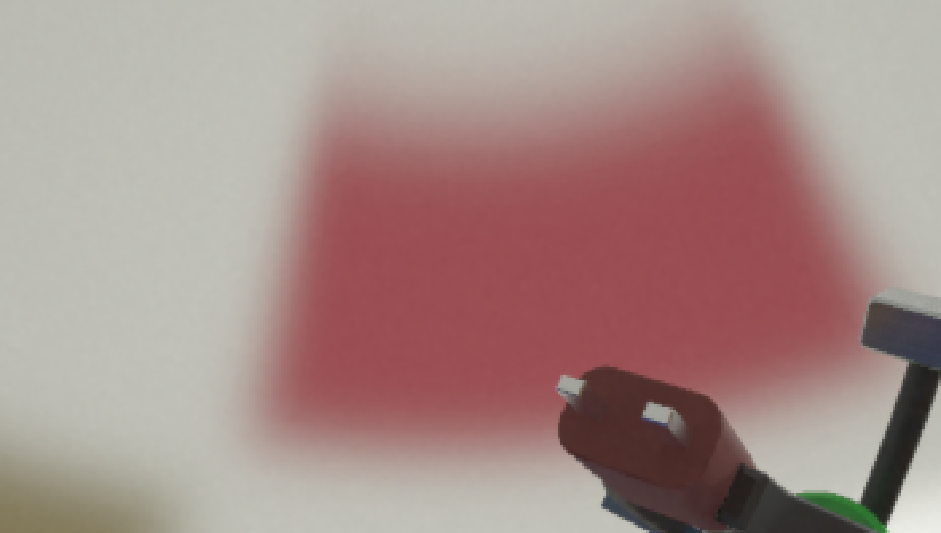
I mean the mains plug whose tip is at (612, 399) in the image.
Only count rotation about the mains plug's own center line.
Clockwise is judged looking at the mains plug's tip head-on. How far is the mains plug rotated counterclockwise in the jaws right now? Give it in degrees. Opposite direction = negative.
+5.3
